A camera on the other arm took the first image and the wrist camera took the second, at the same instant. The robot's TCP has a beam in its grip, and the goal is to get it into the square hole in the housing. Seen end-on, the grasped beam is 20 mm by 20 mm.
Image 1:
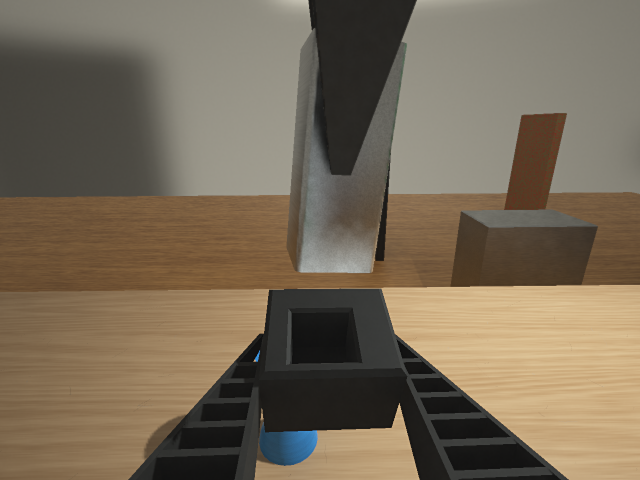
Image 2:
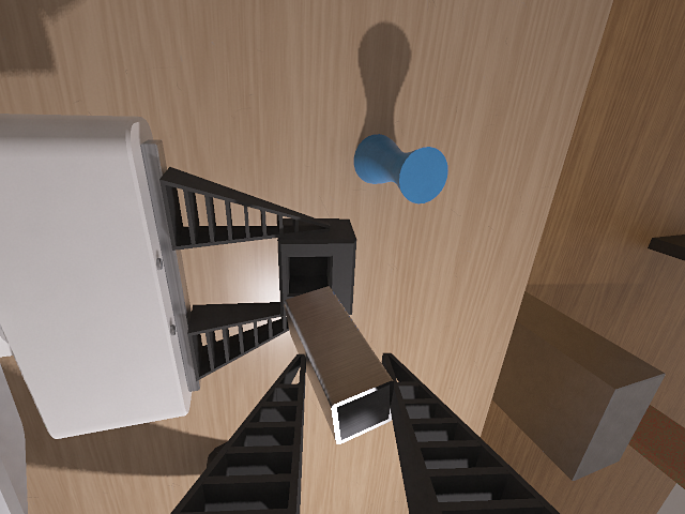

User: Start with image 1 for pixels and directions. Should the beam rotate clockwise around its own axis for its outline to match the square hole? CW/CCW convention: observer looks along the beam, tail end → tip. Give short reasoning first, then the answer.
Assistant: Across its tip, its midline runs from (289, 257) to (361, 258)
Matched to the square hole, that would run from (289, 255) to (362, 260)
So it's rolled about 8° counterclockwise
Answer: yes
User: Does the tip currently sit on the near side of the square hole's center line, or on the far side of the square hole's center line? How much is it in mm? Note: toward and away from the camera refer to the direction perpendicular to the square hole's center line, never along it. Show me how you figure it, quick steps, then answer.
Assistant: Image 1: tip at (326, 258), square hole at (322, 333)
Image 2: tip at (310, 311), square hole at (309, 276)
Let g be the gap along the axis, d the offset away from image 1's camera, and s the offset to the right in image 1
s ≈ 0.0 mm
In image 1 it looks 19.7 mm out along the axis: 0.64 g + 0.77 d = 19.7
In image 2 it looks -0.1 mm across the axis (right is positive): 0.99 d - 0.13 s = -0.1
Solving: g = 30.9 mm, d = -0.1 mm
Answer: near side, 0.1 mm
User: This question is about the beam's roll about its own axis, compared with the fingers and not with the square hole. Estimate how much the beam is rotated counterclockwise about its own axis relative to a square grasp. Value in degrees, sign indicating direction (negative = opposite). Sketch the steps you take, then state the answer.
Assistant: Across its tip, its midline runs from (289, 257) to (361, 258)
Square in the fingers, that would run from (289, 255) to (362, 260)
So it's rolled about 7° counterclockwise
Answer: 7
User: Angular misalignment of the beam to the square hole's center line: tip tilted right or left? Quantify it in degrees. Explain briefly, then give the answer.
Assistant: Tip at (326, 258)
20 mm back along its center line: (334, 184)
If it were straight, that would be at (330, 191)
The difference has a component of 4.0 px right
At about 4.07 px/mm, that's 4.0 / 4.07 = 1.0 mm
Its tail end leans asin(1.0 / 20) = 3° that way, so its tip points left
Answer: left, 3°
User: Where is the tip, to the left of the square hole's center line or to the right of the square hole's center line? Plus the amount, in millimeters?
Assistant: 0.0 mm
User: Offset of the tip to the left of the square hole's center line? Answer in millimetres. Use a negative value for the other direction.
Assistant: 0.0
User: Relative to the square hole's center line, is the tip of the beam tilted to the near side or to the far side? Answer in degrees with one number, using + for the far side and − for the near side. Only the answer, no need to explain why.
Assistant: -18
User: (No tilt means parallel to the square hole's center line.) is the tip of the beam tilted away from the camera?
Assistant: no
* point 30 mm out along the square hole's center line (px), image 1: (326, 260)
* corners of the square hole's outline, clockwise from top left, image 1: (291, 310), (349, 309), (358, 360), (290, 361)
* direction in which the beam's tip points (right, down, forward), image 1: [-0.10, 0.95, 0.28]
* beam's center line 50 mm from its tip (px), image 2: (363, 410)
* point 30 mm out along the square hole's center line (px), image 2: (310, 310)
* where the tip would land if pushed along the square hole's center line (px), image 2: (309, 276)
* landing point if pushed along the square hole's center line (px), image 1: (322, 333)
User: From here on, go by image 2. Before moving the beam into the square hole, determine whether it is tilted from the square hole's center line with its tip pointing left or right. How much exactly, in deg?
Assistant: left, 17°
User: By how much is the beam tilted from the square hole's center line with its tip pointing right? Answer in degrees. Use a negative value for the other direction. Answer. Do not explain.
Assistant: -17
